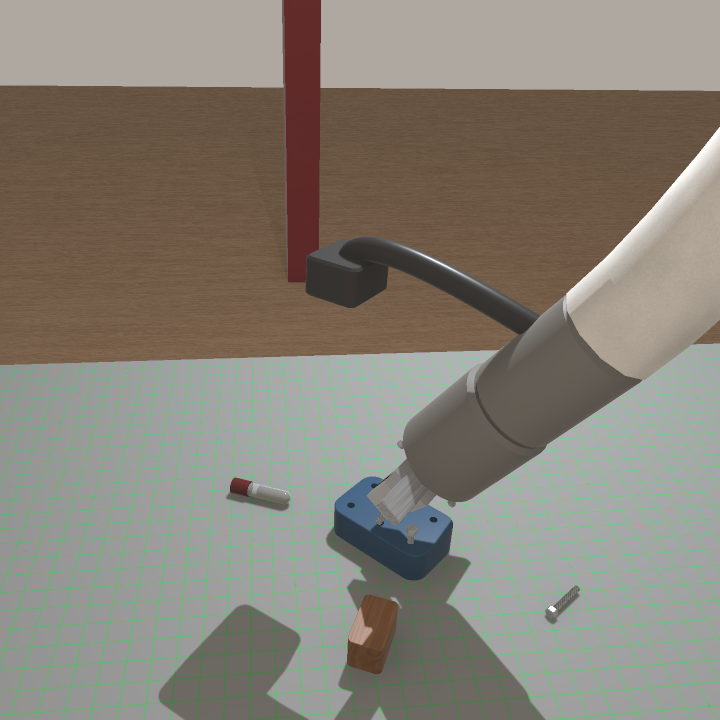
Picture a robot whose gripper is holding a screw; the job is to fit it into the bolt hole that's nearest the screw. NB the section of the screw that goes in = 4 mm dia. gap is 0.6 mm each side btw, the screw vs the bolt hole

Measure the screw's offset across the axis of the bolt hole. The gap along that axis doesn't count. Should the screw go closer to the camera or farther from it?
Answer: Farther
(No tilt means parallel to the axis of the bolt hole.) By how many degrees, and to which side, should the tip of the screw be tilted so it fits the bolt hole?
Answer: 18° to the right
